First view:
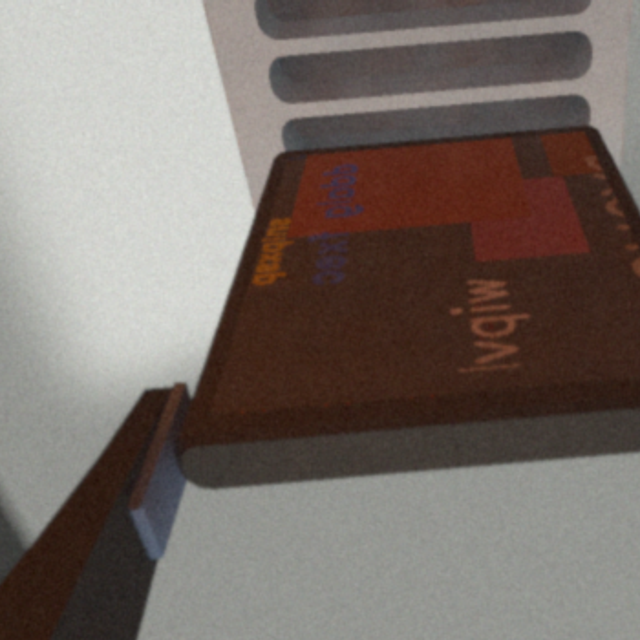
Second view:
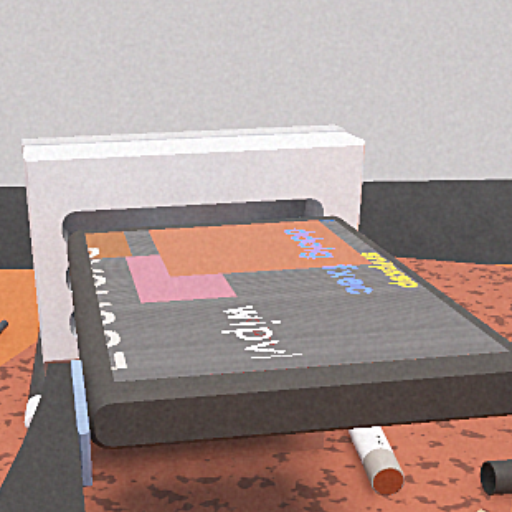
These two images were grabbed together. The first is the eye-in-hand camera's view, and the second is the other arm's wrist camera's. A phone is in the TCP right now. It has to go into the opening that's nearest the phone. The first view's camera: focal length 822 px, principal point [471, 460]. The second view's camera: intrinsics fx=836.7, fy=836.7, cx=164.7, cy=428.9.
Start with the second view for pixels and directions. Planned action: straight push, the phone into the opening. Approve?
Yes. It's lined up and straight, so slide it straight in.
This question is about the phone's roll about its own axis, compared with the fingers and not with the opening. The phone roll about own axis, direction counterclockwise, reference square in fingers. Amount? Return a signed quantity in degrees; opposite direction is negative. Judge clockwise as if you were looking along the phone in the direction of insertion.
1
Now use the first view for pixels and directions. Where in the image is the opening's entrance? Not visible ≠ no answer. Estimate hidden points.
[436, 128]
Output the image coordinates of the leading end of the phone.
[437, 157]
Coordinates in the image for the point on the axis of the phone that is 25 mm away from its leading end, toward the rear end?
[441, 205]
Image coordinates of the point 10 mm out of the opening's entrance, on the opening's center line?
[437, 143]
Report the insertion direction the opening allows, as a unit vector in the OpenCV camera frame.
[-0.06, -0.65, 0.76]
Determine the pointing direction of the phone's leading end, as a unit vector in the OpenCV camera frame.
[-0.06, -0.65, 0.76]
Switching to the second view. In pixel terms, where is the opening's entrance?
[195, 223]
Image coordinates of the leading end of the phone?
[207, 240]
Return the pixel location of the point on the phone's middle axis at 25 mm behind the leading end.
[227, 267]
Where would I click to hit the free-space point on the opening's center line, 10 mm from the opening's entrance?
[201, 232]
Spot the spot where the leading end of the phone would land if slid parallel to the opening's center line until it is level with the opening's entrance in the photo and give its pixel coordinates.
[195, 223]
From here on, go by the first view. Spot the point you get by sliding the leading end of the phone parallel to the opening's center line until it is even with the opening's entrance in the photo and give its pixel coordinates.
[435, 129]
